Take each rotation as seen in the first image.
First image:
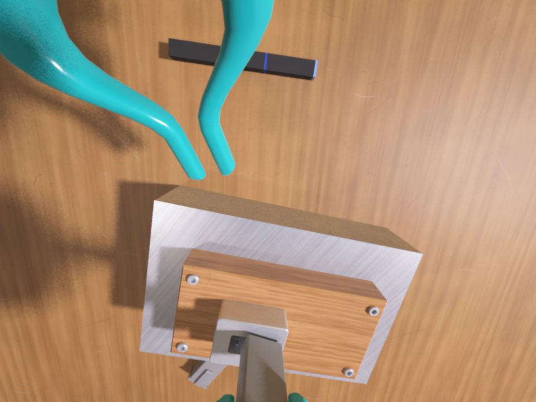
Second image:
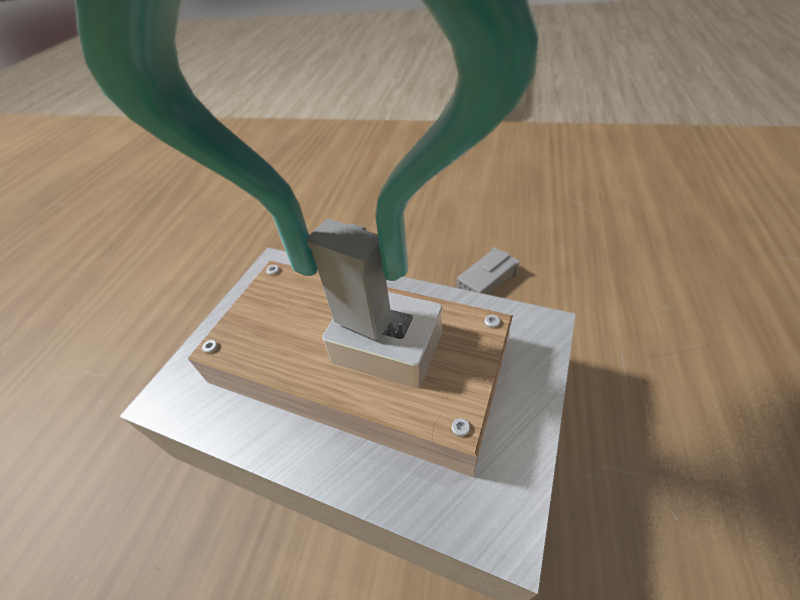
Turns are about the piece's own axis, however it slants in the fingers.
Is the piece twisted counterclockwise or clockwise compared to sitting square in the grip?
clockwise

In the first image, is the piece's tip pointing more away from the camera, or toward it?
away
